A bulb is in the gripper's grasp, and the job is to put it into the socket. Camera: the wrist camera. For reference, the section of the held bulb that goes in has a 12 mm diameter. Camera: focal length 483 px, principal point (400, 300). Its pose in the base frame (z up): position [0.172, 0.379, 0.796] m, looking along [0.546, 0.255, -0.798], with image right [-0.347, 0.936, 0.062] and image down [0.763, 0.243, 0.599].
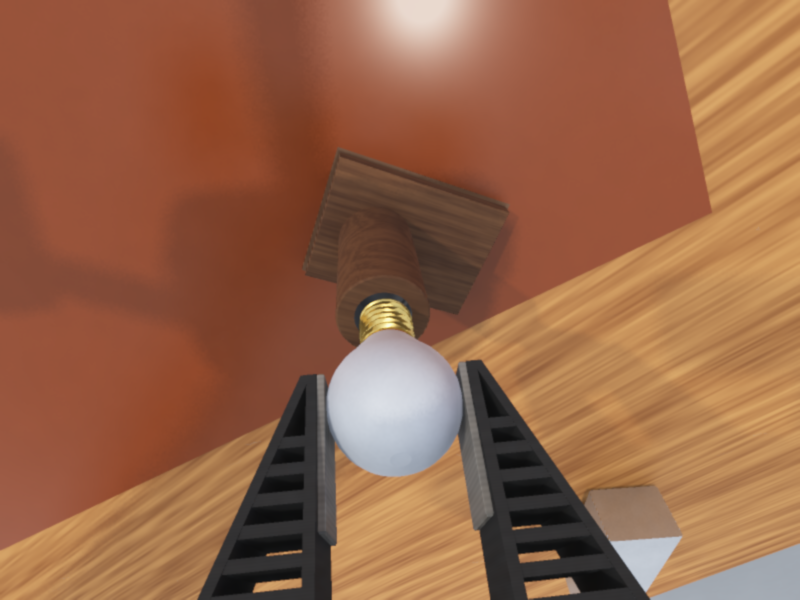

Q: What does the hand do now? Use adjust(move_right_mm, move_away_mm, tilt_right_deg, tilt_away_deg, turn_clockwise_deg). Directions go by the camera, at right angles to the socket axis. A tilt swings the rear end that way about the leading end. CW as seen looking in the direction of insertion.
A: adjust(-0.4, -0.4, 0, 0, 0)

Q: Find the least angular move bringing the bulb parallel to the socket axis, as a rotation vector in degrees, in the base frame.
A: [0, 0, 0]

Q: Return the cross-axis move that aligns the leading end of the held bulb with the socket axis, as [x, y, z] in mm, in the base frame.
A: [-0.2, -0.5, 0.0]

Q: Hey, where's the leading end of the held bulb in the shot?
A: (385, 319)

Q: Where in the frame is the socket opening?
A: (383, 317)

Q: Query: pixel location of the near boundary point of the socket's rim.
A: (380, 292)

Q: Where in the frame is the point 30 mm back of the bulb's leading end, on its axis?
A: (396, 418)

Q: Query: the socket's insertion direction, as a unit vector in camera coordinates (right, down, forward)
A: [-0.09, -0.54, 0.84]

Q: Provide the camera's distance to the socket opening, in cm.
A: 11.0 cm

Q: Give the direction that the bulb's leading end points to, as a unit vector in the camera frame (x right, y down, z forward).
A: [-0.09, -0.55, 0.83]

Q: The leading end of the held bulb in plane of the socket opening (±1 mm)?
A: yes

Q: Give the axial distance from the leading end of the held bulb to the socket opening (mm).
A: 0.2 mm

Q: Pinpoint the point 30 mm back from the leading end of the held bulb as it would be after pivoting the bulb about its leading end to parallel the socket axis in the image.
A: (395, 417)
